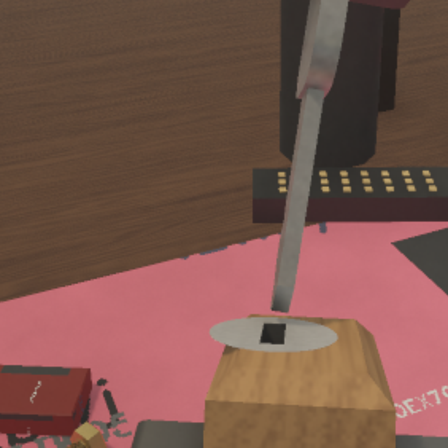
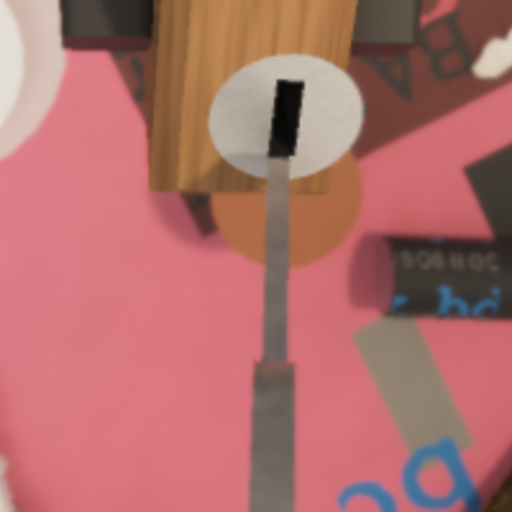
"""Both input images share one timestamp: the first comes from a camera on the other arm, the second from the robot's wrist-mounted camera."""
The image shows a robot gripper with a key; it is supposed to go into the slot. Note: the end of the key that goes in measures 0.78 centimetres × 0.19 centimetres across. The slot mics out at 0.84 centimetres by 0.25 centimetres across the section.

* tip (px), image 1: (279, 310)
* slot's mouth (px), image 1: (273, 333)
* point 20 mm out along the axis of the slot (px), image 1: (280, 146)
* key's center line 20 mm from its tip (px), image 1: (306, 135)
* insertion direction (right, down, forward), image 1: [-0.04, 1.00, -0.04]
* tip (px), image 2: (278, 165)
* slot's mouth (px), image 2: (285, 118)
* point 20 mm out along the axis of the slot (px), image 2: (318, 276)
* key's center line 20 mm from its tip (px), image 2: (274, 353)
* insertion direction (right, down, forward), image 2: [-0.06, -0.51, 0.86]
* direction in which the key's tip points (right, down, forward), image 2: [0.07, -0.62, 0.78]
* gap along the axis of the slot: 1.5 mm
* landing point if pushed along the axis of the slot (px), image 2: (276, 155)
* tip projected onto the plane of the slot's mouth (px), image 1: (278, 324)
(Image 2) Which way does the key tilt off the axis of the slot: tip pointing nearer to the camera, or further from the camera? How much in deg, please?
nearer, 6 degrees
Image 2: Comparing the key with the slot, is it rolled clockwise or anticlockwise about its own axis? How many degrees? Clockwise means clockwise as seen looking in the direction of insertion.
anticlockwise, 5 degrees
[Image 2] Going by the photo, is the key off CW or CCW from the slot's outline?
It's off 5° CCW.
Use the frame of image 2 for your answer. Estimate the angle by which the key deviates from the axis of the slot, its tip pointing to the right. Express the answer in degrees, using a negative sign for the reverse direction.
9
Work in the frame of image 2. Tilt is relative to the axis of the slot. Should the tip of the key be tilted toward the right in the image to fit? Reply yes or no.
no
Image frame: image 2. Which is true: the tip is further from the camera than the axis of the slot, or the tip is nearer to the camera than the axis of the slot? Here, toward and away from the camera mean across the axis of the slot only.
further
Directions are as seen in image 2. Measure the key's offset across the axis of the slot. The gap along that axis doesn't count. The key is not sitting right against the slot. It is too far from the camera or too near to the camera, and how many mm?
Too far from the camera, by 3.9 mm.
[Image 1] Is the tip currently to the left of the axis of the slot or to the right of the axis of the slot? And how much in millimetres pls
right, 0.5 mm
